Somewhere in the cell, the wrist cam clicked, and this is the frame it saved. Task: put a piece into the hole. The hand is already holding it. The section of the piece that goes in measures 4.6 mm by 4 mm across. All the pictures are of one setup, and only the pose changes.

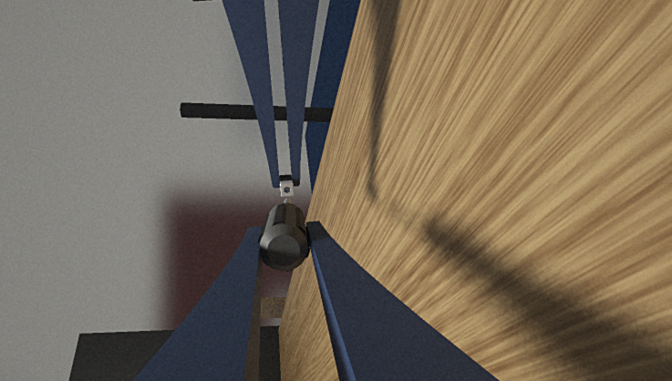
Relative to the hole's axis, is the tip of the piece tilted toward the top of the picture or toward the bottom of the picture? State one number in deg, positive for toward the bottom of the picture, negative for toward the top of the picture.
6

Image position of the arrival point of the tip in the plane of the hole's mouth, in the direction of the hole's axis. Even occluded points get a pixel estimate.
(286, 191)

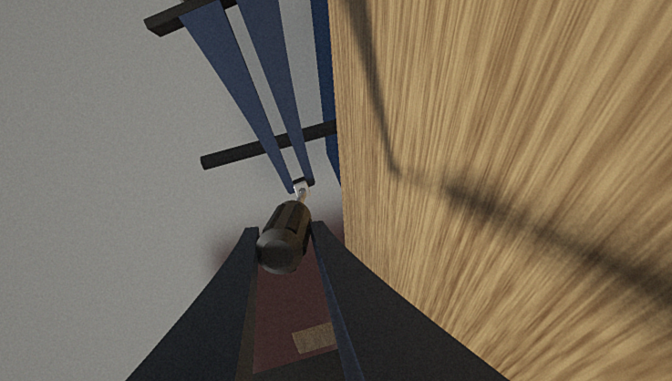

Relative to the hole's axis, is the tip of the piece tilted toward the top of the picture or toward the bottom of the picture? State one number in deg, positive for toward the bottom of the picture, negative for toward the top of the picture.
-2

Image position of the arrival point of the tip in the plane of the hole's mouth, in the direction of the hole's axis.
(302, 190)

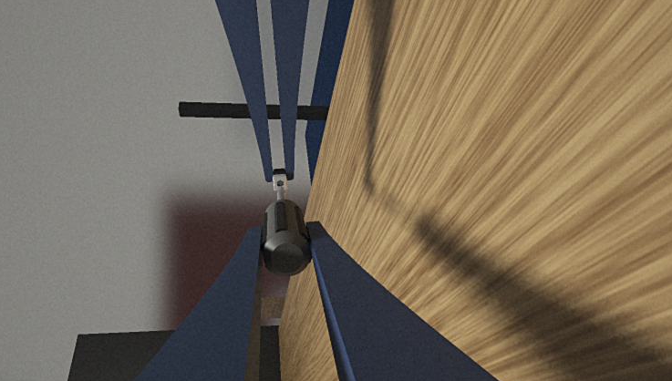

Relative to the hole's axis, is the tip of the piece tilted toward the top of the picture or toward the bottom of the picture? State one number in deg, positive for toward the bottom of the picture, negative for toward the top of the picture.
0

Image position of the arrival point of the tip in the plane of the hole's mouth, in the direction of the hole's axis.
(280, 183)

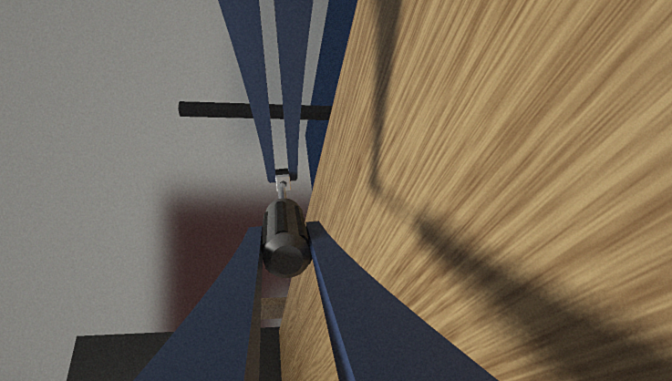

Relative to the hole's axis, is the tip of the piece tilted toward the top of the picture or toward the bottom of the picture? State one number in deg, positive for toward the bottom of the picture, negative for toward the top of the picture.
-2

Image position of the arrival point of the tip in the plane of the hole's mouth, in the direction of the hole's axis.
(281, 184)

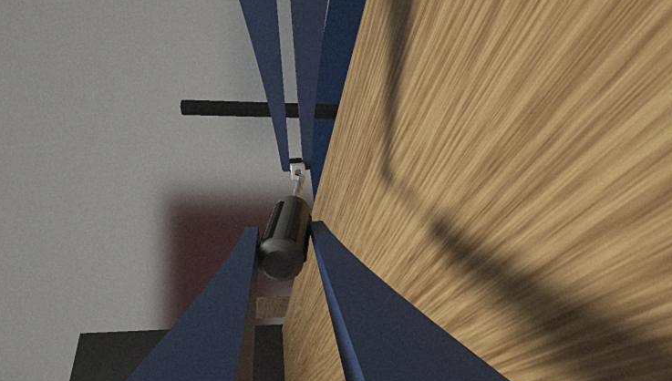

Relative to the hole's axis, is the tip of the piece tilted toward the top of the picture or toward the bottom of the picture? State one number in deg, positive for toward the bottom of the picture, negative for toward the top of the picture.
-6

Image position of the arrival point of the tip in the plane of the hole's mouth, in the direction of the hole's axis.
(300, 174)

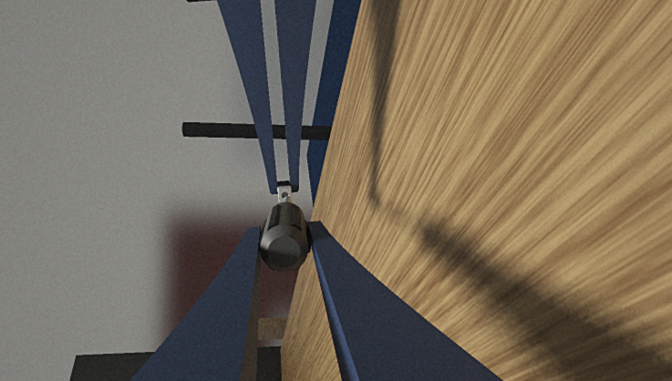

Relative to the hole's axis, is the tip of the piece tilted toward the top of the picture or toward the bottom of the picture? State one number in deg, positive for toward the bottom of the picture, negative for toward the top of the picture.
2

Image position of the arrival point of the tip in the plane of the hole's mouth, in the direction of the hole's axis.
(286, 195)
